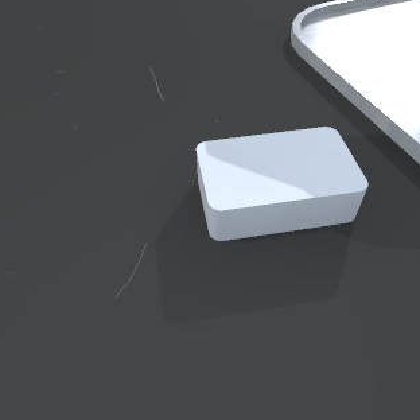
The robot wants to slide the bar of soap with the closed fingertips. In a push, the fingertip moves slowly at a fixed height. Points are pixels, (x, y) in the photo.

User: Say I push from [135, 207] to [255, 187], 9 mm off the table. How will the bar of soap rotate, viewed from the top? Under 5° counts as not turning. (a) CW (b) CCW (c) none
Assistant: c
